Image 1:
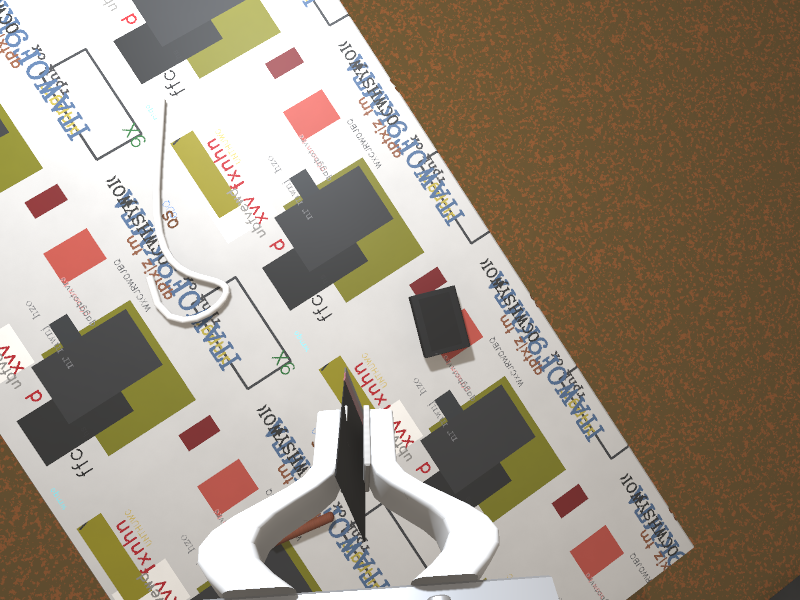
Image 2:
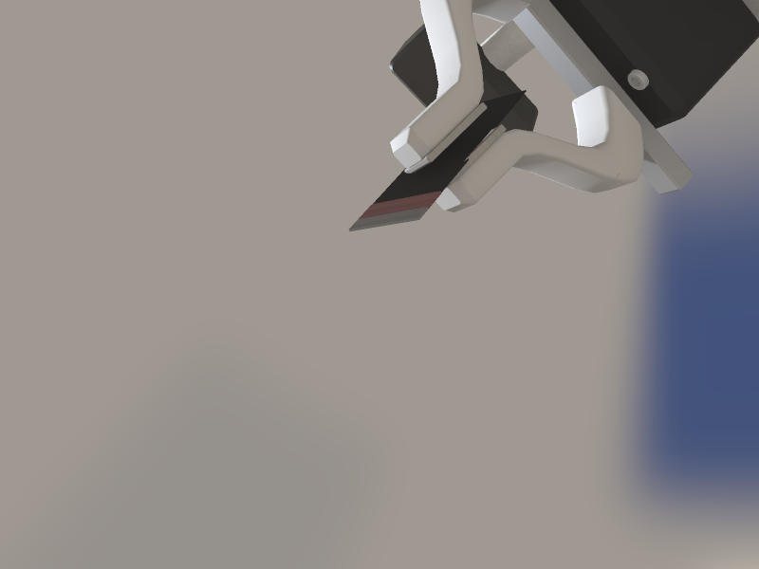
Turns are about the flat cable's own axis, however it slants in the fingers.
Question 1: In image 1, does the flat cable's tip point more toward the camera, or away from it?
away

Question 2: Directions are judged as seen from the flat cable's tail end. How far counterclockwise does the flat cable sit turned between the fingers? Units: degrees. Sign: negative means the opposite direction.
20

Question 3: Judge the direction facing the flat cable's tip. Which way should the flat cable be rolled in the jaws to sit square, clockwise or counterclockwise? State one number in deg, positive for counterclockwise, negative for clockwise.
20

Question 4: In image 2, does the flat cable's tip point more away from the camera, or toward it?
toward

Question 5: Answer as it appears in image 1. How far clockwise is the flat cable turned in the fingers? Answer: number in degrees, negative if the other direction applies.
-20
